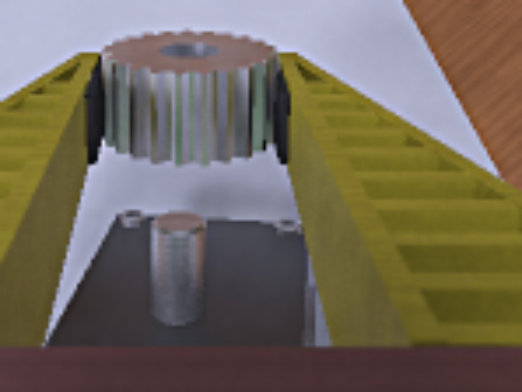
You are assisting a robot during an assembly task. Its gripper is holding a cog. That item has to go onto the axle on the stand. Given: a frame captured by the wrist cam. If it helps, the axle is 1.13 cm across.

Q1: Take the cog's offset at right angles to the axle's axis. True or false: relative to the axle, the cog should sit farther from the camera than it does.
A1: False
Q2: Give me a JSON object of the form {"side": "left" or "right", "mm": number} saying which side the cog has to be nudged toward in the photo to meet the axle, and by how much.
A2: {"side": "left", "mm": 2.1}
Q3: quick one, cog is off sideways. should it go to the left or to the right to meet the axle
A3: to the left
